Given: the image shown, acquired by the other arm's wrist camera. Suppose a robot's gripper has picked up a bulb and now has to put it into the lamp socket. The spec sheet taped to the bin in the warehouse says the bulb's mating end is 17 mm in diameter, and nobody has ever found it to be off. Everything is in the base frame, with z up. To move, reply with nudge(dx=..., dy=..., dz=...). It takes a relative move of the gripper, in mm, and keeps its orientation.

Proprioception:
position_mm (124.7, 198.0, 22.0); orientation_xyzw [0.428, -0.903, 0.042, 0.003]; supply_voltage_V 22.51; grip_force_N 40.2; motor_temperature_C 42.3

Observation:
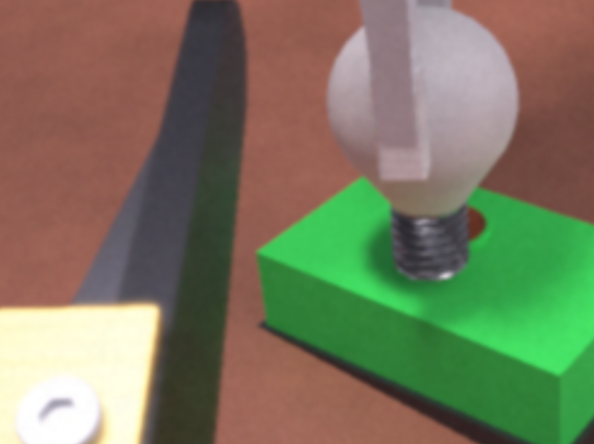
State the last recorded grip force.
40.2 N

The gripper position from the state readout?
(124.7, 198.0, 22.0)
